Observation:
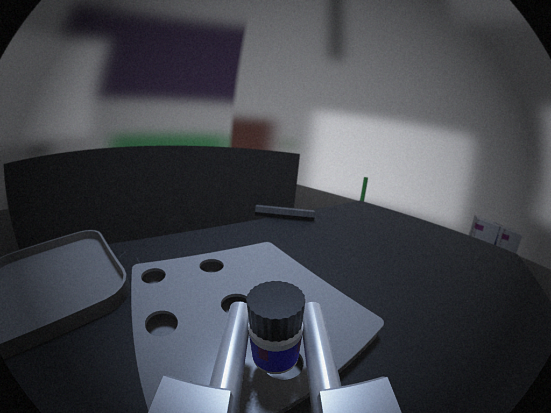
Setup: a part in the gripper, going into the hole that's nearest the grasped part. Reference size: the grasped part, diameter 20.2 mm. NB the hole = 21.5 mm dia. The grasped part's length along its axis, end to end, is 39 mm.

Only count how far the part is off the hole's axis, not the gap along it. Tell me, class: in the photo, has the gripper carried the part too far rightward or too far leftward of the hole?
It has carried it too far leftward.
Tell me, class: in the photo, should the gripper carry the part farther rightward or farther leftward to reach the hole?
It should carry it farther rightward.
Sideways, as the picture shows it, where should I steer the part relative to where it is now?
Further right
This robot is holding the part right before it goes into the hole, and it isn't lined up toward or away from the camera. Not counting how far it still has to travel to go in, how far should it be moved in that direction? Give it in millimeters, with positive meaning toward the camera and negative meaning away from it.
-5.2 mm
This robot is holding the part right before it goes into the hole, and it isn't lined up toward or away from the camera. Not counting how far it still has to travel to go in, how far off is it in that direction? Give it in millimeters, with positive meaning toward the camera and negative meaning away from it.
+5.2 mm
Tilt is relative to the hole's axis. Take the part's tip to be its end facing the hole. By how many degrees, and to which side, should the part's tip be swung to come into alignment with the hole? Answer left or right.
5 degrees, left
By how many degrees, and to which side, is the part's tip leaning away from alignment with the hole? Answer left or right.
5 degrees, right
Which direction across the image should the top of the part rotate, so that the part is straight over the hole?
Right
